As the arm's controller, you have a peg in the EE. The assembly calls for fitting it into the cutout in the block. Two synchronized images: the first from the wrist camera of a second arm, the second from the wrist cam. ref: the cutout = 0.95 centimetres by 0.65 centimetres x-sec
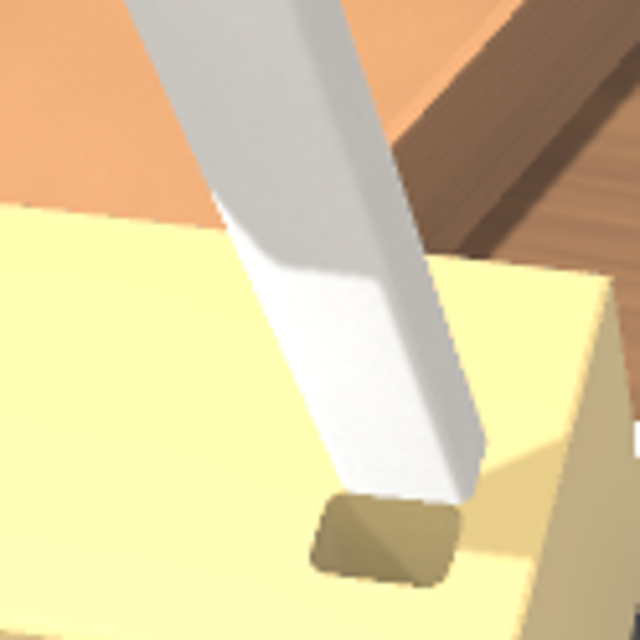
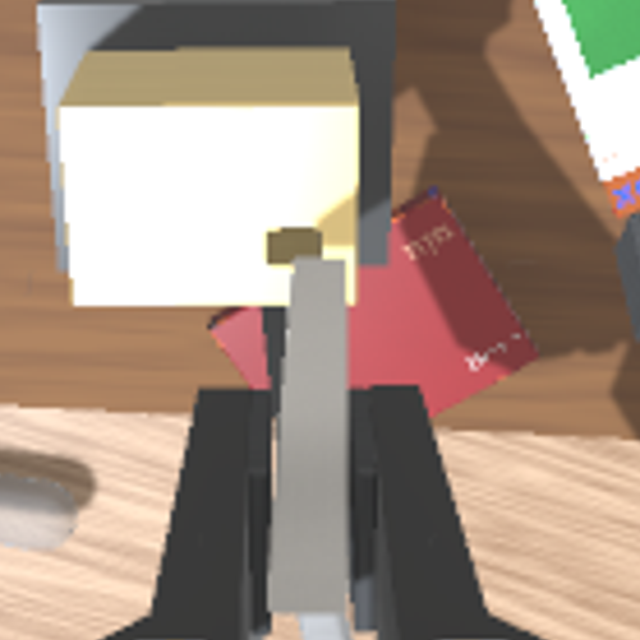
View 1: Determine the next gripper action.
Tilt the peg's back end 2° right, pivoting on its tip. Move the peg 3.3 mm left and 2.1 mm to the far side. Then slide it straight in.

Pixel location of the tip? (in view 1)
(415, 461)

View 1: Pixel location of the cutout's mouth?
(386, 538)

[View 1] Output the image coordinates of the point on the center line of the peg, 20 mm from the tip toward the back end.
(331, 247)

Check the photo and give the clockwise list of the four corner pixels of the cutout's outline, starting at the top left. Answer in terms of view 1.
(329, 487), (467, 506), (444, 591), (303, 571)

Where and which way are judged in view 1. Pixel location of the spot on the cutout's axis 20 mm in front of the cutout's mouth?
(319, 350)

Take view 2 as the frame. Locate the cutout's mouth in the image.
(293, 247)

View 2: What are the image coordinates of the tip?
(319, 272)

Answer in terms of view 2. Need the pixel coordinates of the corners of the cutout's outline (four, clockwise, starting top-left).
(263, 228), (323, 227), (323, 265), (264, 266)

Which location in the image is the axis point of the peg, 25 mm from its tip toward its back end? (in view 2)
(316, 346)

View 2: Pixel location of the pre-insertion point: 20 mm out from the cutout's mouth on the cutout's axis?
(294, 298)

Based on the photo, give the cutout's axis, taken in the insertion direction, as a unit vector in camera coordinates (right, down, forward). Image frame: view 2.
[0.02, -0.42, 0.91]

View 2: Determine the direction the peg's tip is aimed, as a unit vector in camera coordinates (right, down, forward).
[0.06, -0.43, 0.90]

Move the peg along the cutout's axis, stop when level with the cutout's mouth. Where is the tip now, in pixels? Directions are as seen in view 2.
(317, 248)

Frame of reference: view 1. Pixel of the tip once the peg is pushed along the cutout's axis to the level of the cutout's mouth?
(442, 548)
